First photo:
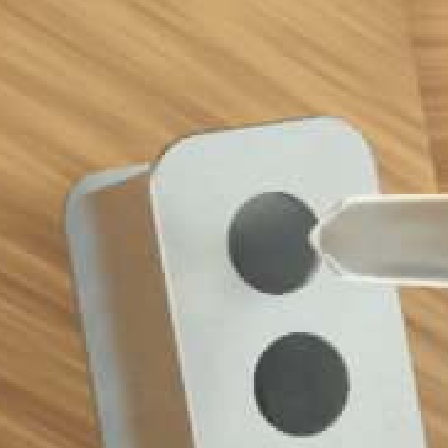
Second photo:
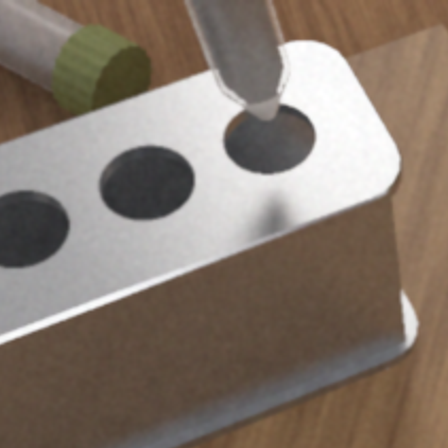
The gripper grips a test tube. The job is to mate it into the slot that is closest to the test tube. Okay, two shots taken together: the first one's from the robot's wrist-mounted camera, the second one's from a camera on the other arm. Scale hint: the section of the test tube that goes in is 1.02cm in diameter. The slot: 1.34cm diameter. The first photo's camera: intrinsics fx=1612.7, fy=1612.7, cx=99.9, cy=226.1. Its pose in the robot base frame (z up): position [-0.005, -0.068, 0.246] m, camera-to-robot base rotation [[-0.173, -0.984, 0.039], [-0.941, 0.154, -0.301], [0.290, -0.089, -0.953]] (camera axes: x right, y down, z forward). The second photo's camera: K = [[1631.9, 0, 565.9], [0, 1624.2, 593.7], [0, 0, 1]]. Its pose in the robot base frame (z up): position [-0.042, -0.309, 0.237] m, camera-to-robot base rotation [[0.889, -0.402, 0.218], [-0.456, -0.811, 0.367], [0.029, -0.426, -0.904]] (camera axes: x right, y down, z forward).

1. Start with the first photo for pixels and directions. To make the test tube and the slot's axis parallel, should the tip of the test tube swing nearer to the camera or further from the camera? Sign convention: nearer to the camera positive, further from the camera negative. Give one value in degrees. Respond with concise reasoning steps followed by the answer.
If it were straight, the test tube would be seen about 25° from end-on
It's seen about 30° from end-on
Its tail end leans 30 - 25 = 5° further from the camera, so its tip points nearer to the camera
=> -5

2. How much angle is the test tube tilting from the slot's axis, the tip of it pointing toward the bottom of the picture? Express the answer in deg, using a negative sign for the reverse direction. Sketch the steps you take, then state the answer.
Tip at [318, 237]
20 mm back along its center line: [407, 239]
If it were straight, that would be at [392, 223]
The difference has a component of 19.1 px toward the bottom of the picture
At about 8.83 px/mm, that's 19.1 / 8.83 = 2.2 mm
Its tail end leans asin(2.2 / 20) = 6° that way, so its tip points toward the top of the picture
=> -6

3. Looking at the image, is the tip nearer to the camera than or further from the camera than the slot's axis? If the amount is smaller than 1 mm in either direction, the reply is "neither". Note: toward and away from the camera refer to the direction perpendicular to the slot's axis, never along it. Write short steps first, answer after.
The first photo: tip at [318, 237], slot at [276, 243]
The second photo: tip at [266, 112], slot at [269, 137]
Let g be the gap along the axis, d the offset away from the first photo's camera, and s the offset downward in the first photo
s ≈ 0.4 mm
In the first photo it looks 5.2 mm out along the axis: 0.4 g + 0.92 d = 5.2
In the second photo it looks 3.4 mm out along the axis: 0.66 g - 0.72 d - 0.2 s = 3.4
Solving: g = 7.8 mm, d = 2.3 mm
=> Further
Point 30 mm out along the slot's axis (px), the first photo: [382, 222]
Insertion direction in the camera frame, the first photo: [-0.29, 0.09, 0.95]
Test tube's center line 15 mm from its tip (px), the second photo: [243, 43]
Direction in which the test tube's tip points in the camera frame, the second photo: [0.03, 0.31, 0.95]
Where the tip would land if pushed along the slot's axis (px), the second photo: [274, 150]
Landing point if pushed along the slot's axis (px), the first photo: [293, 242]

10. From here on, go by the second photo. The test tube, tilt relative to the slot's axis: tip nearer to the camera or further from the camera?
Further
